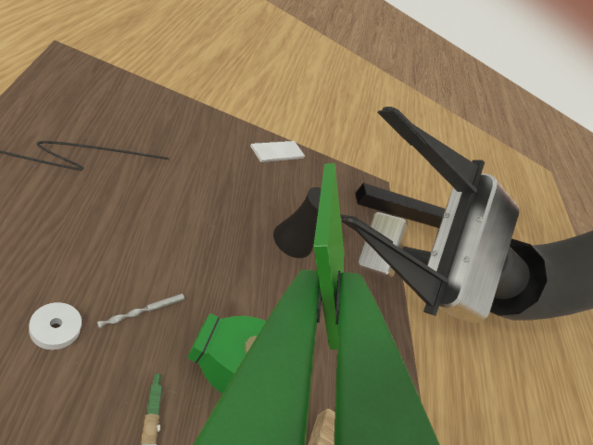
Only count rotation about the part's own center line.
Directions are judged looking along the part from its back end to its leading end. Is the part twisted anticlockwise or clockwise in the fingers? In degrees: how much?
anticlockwise, 9°
